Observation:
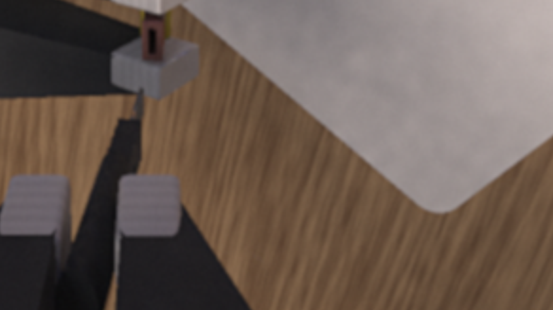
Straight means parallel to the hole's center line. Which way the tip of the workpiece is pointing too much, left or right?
It points too much to the right.
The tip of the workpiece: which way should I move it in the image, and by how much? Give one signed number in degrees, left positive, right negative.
4°
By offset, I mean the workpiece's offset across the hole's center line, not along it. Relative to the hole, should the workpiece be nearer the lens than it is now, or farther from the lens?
Nearer
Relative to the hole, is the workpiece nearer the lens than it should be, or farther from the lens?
Farther
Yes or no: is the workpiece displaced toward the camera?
No
